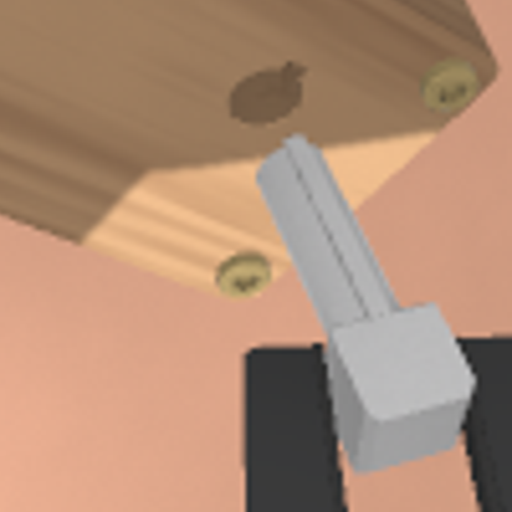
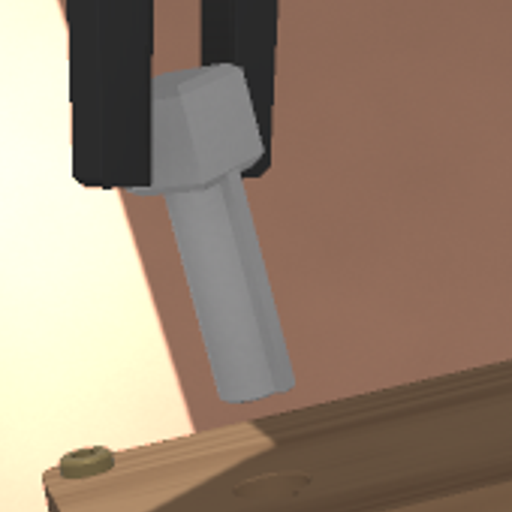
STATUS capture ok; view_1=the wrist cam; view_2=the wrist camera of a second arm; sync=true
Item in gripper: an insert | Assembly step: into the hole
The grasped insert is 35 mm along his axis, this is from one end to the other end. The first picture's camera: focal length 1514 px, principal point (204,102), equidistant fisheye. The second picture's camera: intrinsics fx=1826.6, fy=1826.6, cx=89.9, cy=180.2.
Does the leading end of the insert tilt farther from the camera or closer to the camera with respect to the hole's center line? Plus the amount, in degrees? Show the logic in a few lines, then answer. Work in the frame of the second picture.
If it were straight, the insert would be seen about 77° from end-on
It's seen about 72° from end-on
Its rear end leans 77 - 72 = 5° closer to the camera, so its leading end points farther from the camera
Answer: Farther, 5°
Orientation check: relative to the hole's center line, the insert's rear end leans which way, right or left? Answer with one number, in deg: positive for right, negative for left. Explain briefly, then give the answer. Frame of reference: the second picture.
Leading end at (254,390)
30 mm back along its center line: (183,126)
If it were straight, that would be at (202,119)
The difference has a component of 20.3 px left
At about 9.44 px/mm, that's 20.3 / 9.44 = 2.2 mm
Its rear end leans asin(2.2 / 30) = 4° that way, so its leading end points right
Answer: -4
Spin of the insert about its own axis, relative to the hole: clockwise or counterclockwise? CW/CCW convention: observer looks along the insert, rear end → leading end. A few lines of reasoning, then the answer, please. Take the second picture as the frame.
Across its leading end, its midline runs from (222,390) to (287,390)
Matched to the hole, that would run from (244,380) to (264,400)
So it's rolled about 39° counterclockwise
Answer: Counterclockwise
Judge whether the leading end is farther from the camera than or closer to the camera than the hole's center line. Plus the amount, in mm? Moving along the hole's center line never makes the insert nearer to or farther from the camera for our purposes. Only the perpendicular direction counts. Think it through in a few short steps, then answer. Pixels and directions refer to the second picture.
The second picture: leading end at (254,390), hole at (271,484)
The first picture: leading end at (289,167), hole at (266,99)
Let g be the gap along the axis, d the offset away from the second picture's camera, and s the offset to the right in the second picture
s ≈ 0.0 mm
In the second picture it looks 10.2 mm out along the axis: 0.96 g + 0.28 d = 10.2
In the first picture it looks 0.0 mm across the axis (right is positive): -0.91 d - 0.4 s = 0.0
Solving: g = 10.6 mm, d = 0.0 mm
Answer: 0.0 mm
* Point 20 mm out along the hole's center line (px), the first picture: (311,233)
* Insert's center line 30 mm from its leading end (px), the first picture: (396,391)
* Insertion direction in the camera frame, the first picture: [-0.20, -0.69, 0.70]
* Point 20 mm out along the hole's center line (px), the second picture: (237,306)
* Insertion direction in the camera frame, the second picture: [0.19, 0.98, 0.10]
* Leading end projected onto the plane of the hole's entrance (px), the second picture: (272,484)
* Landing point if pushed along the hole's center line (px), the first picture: (266,99)
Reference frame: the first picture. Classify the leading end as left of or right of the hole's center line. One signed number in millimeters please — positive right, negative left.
0.0
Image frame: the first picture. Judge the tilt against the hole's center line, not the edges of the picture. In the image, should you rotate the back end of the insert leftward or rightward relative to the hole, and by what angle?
Leftward, 6°
